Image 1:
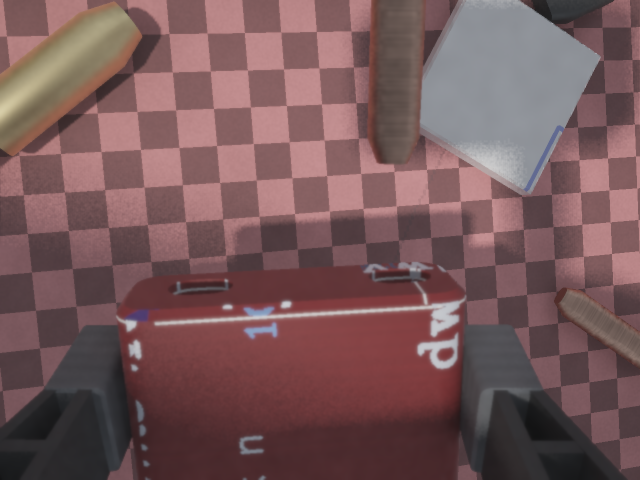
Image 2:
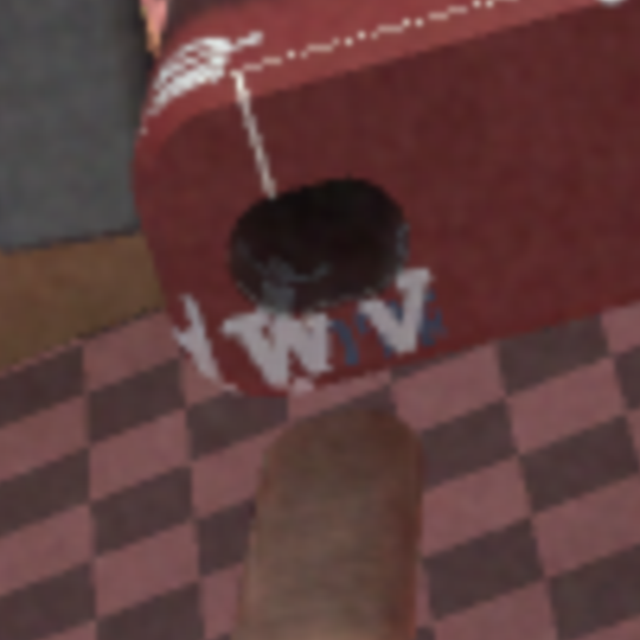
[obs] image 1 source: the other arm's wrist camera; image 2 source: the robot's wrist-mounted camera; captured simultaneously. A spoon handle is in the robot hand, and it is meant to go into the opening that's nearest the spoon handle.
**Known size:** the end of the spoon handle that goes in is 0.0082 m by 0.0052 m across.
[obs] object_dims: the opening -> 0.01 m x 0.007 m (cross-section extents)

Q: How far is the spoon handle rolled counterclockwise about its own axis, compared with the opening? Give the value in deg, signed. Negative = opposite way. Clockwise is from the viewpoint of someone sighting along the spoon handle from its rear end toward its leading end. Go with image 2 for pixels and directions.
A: -3

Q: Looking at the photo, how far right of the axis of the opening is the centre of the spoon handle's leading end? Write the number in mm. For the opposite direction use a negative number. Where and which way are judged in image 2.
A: 1.9

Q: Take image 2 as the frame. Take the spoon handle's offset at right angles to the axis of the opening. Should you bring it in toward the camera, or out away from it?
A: In toward the camera

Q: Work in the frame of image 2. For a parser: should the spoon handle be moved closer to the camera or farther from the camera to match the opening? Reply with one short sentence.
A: It should be moved closer to the camera.
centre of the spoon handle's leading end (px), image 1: (392, 163)
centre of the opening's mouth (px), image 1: (399, 275)
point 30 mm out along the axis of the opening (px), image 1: (402, 80)
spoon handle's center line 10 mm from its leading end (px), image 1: (394, 98)
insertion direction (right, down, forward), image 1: [0.03, 0.96, 0.28]
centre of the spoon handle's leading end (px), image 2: (346, 441)
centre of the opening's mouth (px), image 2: (318, 249)
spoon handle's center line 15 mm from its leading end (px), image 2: (333, 547)
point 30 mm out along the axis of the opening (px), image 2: (308, 427)
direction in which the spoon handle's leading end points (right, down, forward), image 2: [0.03, -0.45, 0.89]
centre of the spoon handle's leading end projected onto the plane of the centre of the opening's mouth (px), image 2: (349, 338)
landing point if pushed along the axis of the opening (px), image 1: (391, 265)
